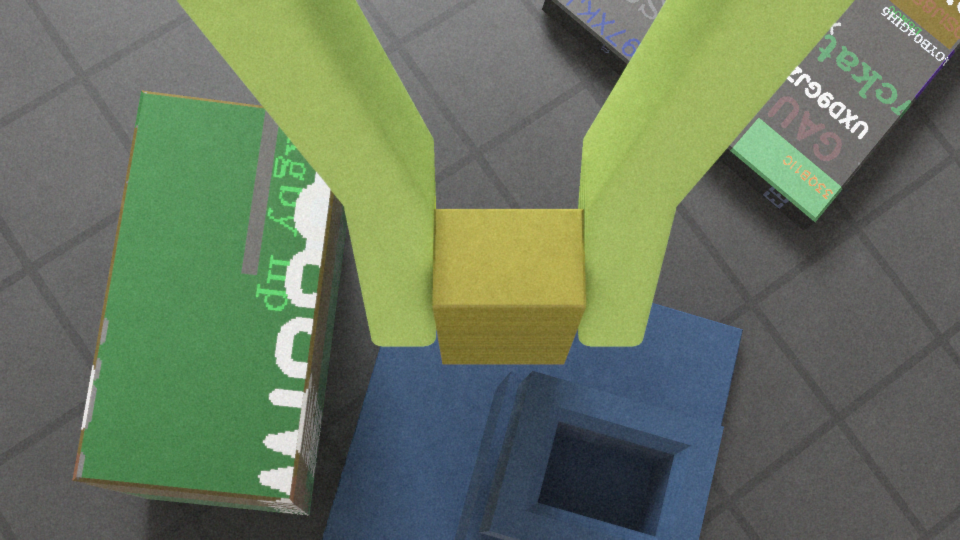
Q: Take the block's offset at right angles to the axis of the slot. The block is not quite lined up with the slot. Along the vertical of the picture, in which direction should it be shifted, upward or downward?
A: Downward
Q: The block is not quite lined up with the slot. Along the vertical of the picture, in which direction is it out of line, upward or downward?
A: Upward
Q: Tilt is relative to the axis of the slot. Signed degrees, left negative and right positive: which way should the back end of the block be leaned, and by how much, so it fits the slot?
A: +6°
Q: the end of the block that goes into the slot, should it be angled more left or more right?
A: left
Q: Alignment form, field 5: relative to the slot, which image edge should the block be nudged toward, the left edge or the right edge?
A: Right edge
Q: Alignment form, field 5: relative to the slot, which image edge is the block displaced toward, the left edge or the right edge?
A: Left edge
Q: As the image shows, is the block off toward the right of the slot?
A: No
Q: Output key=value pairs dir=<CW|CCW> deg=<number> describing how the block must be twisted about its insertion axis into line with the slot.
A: dir=CW deg=15
